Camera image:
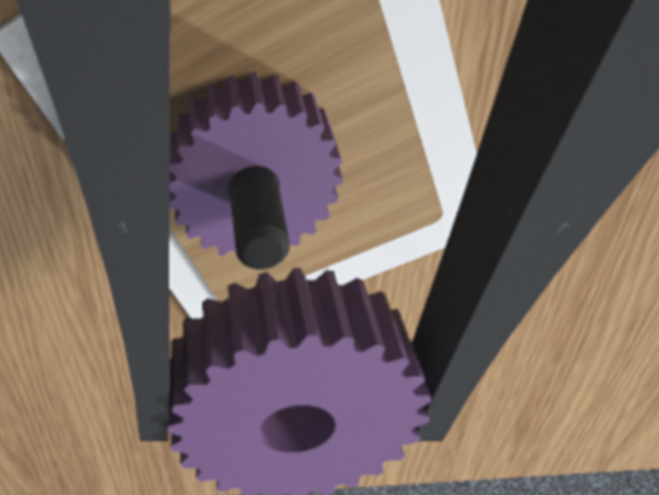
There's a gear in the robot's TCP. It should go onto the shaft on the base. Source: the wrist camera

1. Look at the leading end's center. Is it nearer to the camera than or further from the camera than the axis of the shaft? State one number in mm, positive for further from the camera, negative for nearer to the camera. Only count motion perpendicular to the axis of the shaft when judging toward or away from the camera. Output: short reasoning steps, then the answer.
Leading end at [285, 362], shaft at [263, 253]
Gap along the axis ≈ 42.3 mm
Pushed straight on, it lands at [266, 237]
Its miss has a component of 14.6 px nearer to the camera
Scale that way ≈ 3.27 px/mm
Offset = 14.6 / 3.27 = 4.5 mm
=> -4.5
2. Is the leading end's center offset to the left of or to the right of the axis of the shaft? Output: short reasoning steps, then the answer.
Leading end at [285, 362], shaft at [263, 253]
Gap along the axis ≈ 42.3 mm
Pushed straight on, it lands at [266, 237]
Its miss has a component of 4.9 px to the right
Scale that way ≈ 4.1 px/mm
Offset = 4.9 / 4.1 = 1.2 mm
=> right
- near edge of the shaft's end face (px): [260, 237]
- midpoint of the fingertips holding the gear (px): [285, 415]
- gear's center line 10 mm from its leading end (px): [291, 399]
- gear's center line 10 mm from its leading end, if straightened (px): [291, 399]
